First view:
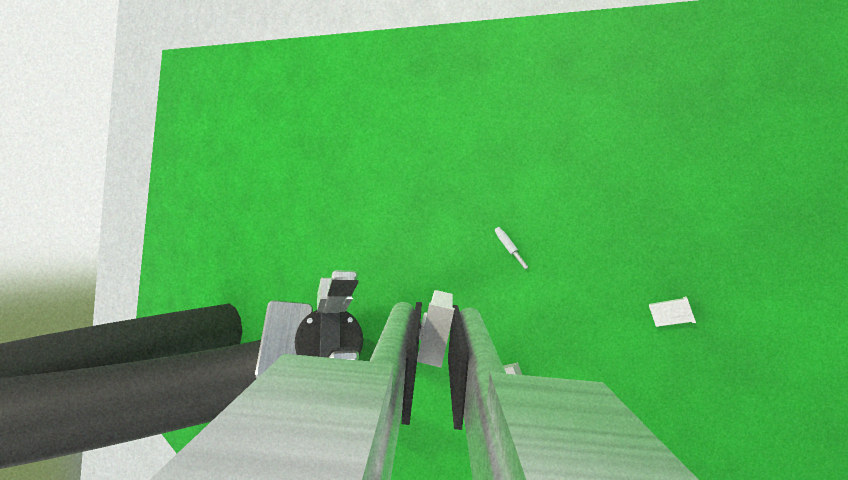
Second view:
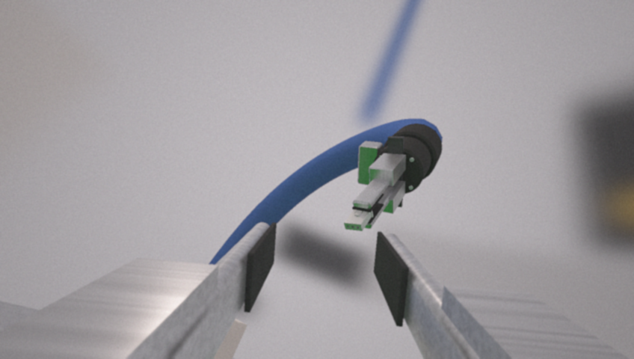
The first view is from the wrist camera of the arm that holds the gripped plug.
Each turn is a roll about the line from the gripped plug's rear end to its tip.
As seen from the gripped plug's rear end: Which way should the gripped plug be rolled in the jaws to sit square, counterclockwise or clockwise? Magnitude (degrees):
8° counterclockwise

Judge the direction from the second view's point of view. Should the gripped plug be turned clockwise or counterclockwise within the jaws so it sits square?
Clockwise

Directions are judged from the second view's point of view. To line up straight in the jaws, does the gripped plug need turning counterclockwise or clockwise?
Clockwise

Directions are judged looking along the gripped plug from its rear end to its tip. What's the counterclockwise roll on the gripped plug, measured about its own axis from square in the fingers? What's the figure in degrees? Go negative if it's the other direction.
-8
